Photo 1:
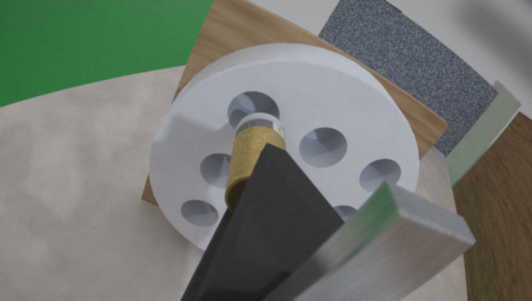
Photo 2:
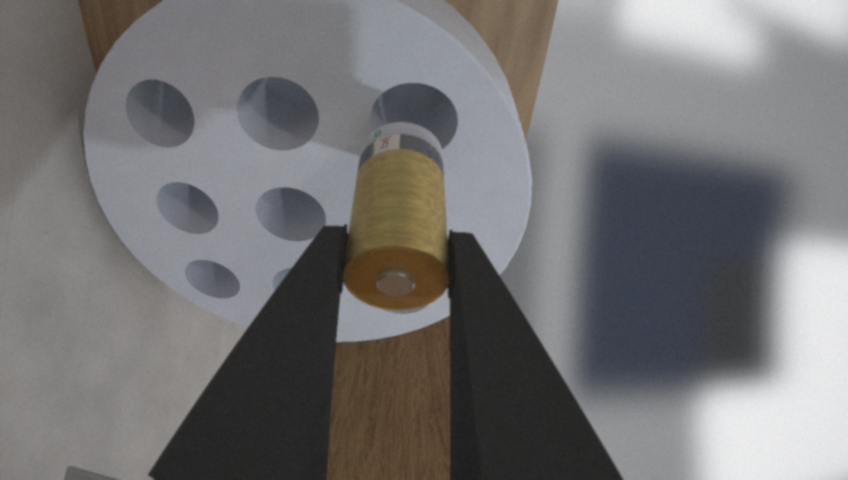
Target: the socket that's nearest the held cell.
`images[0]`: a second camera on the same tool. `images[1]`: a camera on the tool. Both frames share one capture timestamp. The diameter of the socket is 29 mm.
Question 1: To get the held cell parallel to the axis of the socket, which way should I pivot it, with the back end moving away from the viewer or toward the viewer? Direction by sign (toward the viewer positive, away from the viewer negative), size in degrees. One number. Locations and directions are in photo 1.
-1
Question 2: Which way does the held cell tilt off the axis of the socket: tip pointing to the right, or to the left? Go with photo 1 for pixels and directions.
left
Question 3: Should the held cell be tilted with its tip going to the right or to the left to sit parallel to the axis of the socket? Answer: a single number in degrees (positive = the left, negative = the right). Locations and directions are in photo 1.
-2
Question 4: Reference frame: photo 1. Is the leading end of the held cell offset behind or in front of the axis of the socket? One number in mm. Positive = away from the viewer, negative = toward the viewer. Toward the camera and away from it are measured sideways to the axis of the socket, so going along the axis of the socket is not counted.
4.9
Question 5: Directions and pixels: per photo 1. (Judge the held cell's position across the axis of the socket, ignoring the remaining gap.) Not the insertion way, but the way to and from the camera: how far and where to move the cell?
4.9 mm closer to the camera
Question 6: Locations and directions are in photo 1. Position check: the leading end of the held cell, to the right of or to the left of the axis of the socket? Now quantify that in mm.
5.0 mm right
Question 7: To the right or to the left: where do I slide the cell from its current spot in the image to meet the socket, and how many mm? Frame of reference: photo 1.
To the left, 5.0 mm
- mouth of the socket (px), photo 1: (253, 115)
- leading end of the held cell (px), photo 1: (260, 134)
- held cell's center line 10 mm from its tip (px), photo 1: (259, 144)
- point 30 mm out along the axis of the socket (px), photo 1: (248, 145)
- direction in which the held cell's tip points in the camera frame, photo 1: [0.01, -0.57, 0.82]
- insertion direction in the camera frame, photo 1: [0.04, -0.57, 0.82]
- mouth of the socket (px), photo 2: (413, 122)
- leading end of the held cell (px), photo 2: (401, 155)
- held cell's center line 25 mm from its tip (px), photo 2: (398, 210)
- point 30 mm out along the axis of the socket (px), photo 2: (409, 178)
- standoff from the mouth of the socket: 10.6 mm
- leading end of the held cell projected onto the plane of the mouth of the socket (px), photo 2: (403, 137)
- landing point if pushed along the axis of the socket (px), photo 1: (261, 124)
